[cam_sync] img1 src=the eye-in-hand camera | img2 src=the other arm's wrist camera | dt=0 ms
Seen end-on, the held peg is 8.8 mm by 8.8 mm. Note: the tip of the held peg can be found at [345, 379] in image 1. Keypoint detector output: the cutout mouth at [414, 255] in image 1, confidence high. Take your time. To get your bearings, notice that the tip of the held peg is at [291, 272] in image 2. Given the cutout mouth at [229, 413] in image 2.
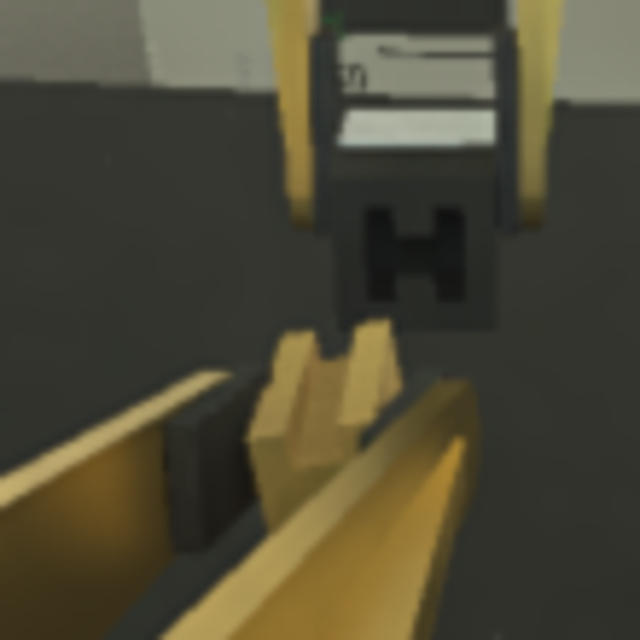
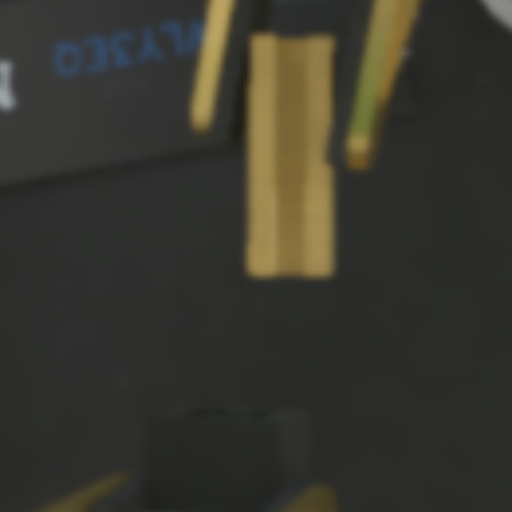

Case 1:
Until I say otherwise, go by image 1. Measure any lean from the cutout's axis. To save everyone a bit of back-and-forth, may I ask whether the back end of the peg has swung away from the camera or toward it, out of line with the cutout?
Toward
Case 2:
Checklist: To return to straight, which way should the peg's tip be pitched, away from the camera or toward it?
The tip should be pitched 6° toward the camera.
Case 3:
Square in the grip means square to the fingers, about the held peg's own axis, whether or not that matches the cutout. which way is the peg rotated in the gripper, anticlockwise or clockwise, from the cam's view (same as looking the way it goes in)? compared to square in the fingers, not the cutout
anticlockwise
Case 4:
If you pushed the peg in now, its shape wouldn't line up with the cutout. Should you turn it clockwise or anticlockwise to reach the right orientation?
Turn it clockwise.
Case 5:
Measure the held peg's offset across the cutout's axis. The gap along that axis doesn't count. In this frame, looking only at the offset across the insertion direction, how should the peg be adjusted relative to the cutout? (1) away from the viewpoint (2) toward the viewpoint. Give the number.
2
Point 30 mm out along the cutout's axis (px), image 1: [402, 387]
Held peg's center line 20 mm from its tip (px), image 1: [329, 460]
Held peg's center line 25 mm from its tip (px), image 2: [294, 50]
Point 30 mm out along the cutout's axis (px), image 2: [239, 140]
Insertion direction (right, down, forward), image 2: [-0.02, 0.99, -0.10]
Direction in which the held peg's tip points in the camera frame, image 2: [-0.01, 1.00, 0.00]
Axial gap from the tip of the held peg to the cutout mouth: 16 mm
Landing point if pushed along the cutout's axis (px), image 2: [288, 412]
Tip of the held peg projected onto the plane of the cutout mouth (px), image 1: [357, 311]
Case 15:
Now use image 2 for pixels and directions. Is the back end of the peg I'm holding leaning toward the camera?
Yes.
